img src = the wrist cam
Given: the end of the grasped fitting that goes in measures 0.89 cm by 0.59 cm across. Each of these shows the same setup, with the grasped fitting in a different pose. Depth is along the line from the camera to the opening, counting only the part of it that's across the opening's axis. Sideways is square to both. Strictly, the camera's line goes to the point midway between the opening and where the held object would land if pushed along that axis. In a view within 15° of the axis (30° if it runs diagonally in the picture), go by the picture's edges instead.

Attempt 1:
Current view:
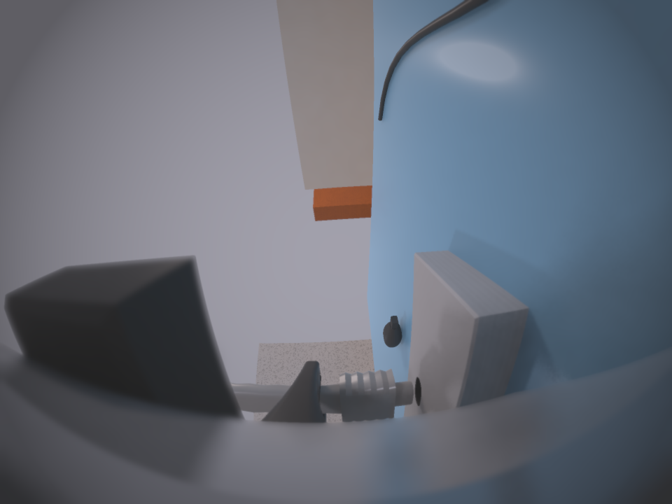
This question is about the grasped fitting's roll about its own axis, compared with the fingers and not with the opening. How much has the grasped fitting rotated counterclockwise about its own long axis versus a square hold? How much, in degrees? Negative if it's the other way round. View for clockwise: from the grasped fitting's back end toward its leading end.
0

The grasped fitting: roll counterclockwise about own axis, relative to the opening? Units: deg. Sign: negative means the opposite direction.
0

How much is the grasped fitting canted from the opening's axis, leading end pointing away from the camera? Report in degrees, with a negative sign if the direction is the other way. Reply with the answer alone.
0

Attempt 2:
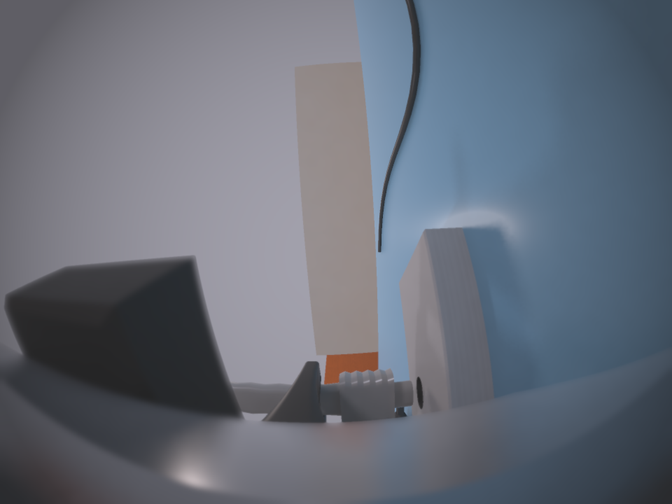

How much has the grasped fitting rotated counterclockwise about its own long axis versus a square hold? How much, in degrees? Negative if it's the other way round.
22

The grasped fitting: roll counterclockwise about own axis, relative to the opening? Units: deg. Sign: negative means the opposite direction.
-18

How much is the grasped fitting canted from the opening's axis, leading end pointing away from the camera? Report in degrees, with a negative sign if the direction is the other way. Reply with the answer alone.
-1

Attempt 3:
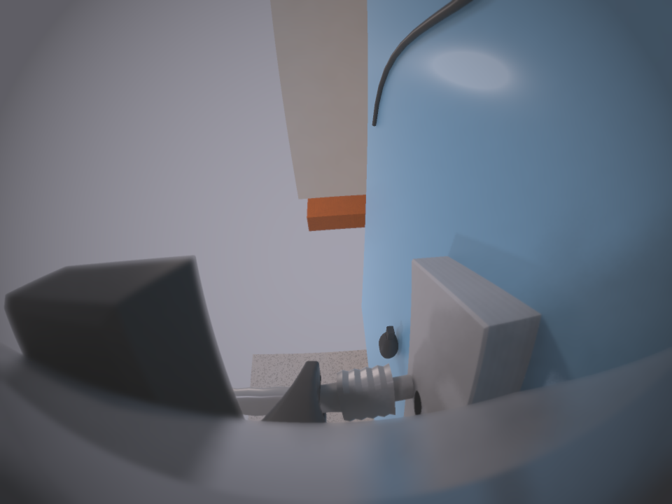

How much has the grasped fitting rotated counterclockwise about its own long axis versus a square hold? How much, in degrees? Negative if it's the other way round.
0

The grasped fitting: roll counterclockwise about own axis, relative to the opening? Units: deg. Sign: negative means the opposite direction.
-2

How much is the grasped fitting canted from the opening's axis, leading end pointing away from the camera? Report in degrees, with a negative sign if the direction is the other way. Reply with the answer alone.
-5

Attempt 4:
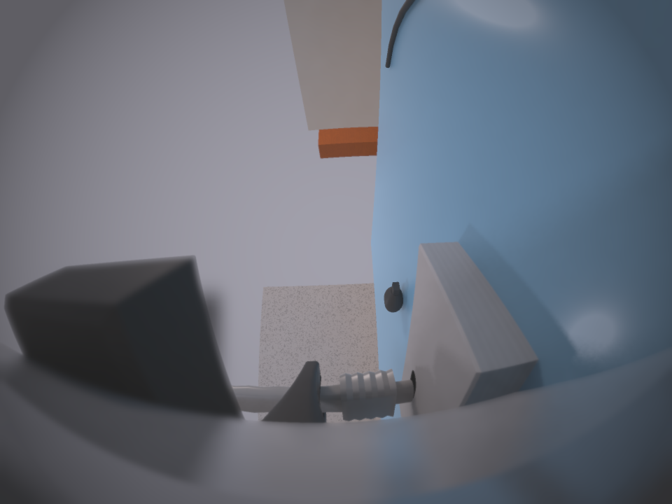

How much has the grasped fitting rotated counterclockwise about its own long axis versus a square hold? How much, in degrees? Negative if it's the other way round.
-10

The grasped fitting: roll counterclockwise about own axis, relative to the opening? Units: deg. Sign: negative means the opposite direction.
4

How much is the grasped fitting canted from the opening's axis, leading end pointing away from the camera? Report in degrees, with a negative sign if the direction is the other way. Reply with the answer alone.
2

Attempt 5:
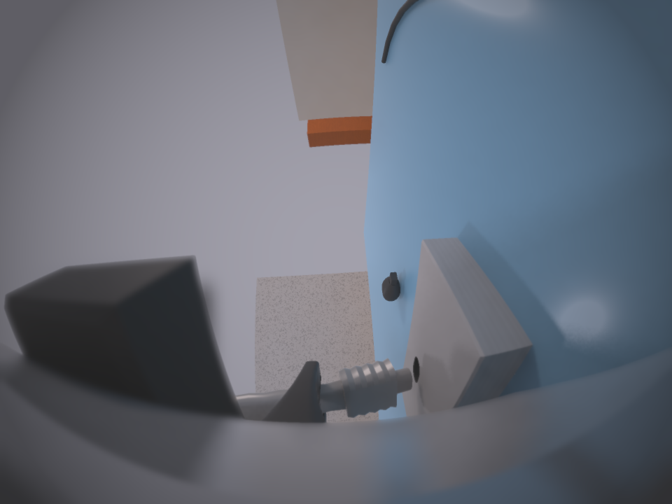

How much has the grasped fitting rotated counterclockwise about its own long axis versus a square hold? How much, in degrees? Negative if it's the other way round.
-1

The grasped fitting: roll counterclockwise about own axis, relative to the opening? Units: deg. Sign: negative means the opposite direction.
15

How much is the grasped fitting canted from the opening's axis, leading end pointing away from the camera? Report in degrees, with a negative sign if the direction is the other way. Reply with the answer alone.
6

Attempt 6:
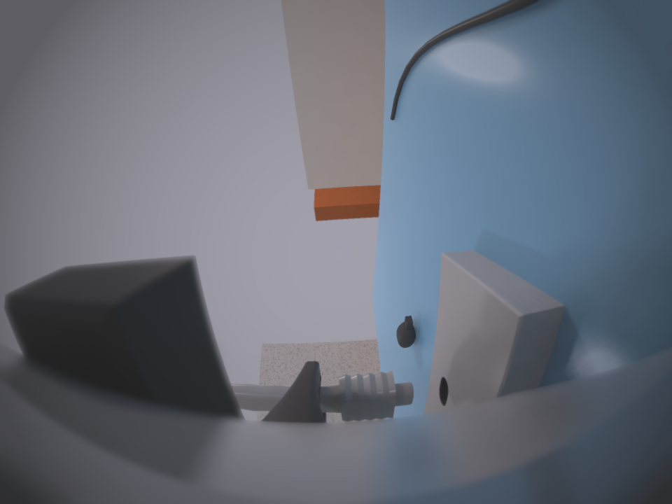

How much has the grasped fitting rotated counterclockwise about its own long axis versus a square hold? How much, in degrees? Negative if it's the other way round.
-10

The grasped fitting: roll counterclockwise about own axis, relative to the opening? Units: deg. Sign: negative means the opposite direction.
-10

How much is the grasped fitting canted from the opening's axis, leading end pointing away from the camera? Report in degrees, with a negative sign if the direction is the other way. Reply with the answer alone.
0

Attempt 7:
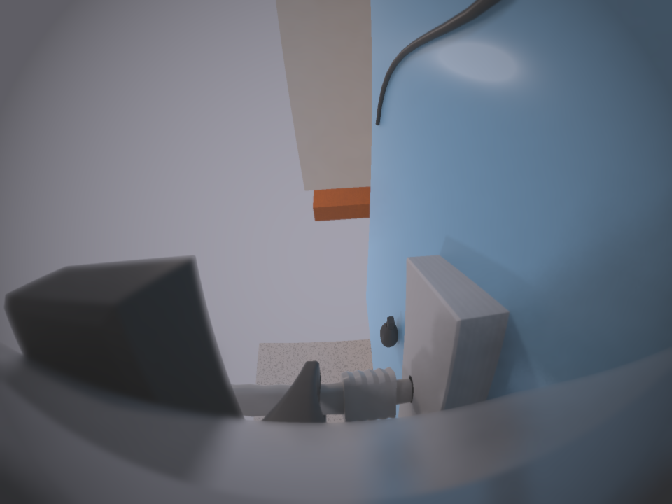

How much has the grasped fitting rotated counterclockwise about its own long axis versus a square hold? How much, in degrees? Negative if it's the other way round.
21

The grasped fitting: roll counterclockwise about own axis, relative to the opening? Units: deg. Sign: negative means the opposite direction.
21

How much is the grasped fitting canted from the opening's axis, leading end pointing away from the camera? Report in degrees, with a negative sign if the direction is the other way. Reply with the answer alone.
8

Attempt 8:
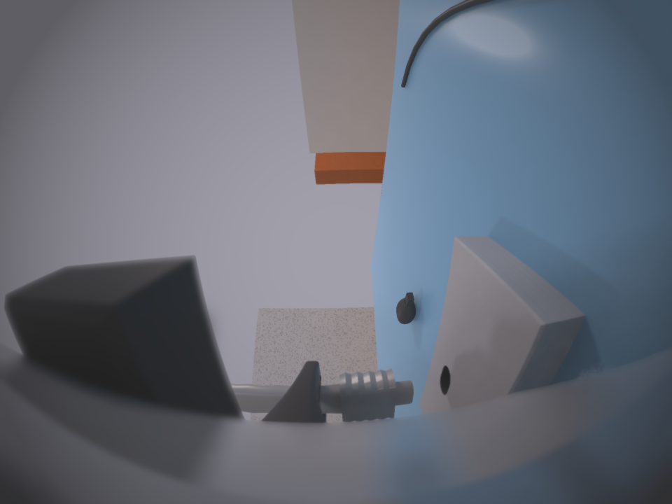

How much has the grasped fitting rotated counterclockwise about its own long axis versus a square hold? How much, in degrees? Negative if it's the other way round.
0

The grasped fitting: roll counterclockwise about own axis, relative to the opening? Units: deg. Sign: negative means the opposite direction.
8
